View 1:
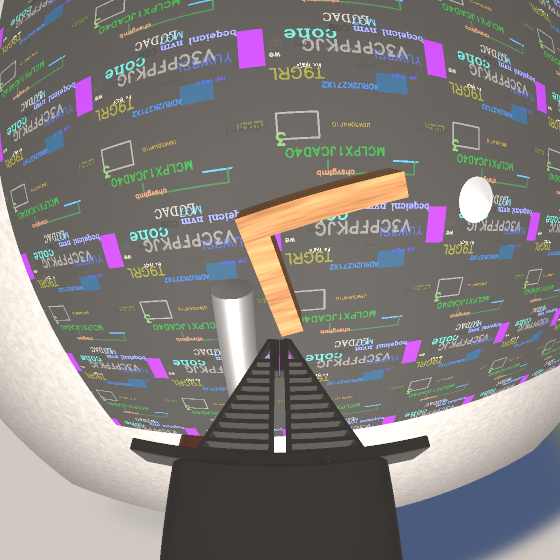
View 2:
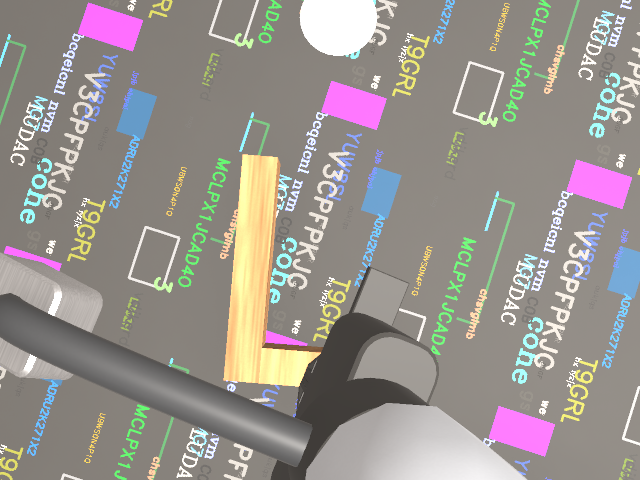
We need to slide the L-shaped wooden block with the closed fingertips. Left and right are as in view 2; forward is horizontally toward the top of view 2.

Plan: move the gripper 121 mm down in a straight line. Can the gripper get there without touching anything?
No
